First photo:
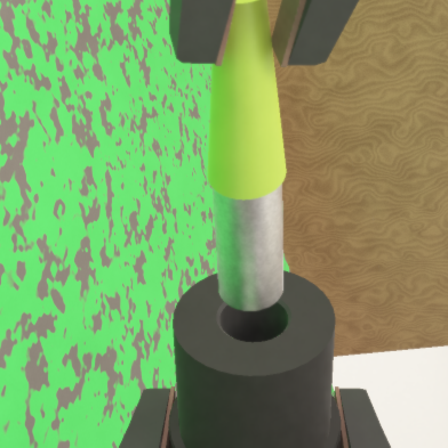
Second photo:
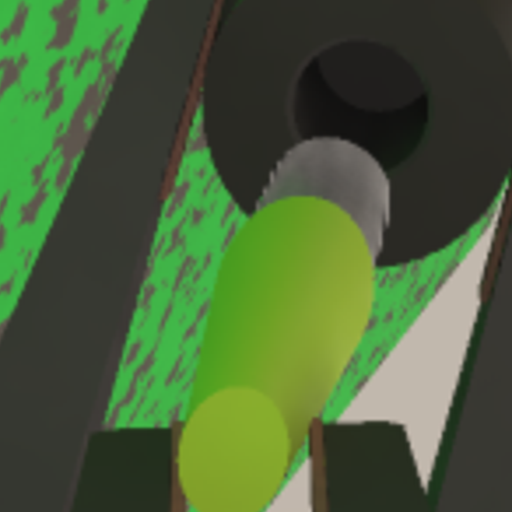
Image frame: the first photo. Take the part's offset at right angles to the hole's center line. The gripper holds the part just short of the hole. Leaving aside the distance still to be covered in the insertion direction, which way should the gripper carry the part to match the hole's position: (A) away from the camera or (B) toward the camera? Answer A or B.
A

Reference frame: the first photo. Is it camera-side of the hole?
Yes.

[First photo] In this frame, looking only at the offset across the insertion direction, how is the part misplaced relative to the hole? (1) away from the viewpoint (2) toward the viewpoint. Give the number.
2

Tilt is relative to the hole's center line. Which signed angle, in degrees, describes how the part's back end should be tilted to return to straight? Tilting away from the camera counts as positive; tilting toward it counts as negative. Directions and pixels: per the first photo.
+2.0°

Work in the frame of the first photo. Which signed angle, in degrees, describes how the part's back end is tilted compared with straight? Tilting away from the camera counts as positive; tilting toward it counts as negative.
-2.0°
